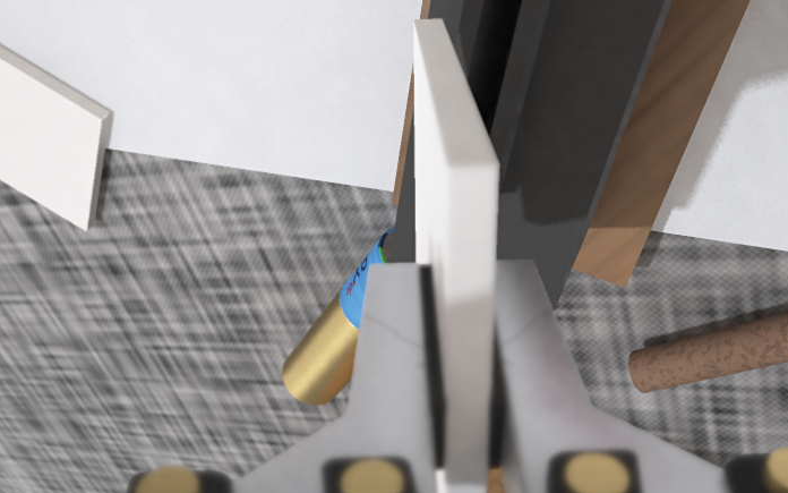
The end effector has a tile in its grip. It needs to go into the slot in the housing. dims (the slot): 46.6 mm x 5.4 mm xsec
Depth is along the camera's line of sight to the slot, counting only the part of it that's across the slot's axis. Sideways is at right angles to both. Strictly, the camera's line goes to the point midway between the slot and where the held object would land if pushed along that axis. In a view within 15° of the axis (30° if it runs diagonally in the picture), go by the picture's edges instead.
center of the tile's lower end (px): (428, 174)
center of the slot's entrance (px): (488, 65)
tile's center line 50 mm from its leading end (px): (454, 331)
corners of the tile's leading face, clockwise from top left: (413, 19), (441, 18), (440, 307), (416, 307)
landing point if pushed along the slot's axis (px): (453, 136)
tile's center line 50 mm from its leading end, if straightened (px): (273, 404)
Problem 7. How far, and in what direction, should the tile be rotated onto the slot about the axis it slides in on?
11.7 degrees clockwise
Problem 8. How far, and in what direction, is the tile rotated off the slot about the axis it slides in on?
11.7 degrees counterclockwise
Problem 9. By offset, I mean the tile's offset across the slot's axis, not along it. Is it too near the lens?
No
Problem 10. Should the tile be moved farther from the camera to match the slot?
No
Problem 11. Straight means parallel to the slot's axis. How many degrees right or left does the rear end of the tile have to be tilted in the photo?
12.7° left.
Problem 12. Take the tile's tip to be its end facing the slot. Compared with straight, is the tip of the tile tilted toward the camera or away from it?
The tip is tilted 25.2° away from the camera.
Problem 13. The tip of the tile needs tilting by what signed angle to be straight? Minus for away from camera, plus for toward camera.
+25.2°
